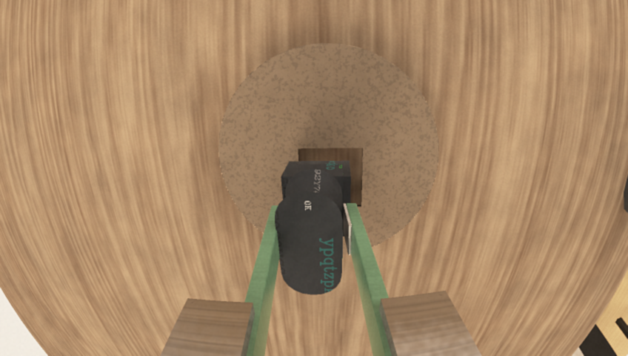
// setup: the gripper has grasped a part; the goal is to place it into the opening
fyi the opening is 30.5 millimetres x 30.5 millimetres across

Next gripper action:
Shift the part 0.0045 m to the right and 0.0019 m toward the viewer. Then push it straight in.
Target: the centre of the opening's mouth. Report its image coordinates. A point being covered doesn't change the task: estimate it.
(330, 178)
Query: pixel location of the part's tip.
(320, 187)
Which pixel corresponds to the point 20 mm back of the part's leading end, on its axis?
(316, 207)
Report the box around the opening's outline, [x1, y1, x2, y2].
[297, 147, 362, 206]
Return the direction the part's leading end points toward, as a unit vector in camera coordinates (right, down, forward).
[0.08, -0.36, 0.93]
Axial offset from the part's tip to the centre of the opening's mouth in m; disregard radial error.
0.0082 m
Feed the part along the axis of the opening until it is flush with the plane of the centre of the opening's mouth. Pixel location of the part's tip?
(321, 180)
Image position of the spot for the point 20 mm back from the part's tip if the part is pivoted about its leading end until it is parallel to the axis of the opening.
(316, 207)
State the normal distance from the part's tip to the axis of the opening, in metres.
0.0049 m
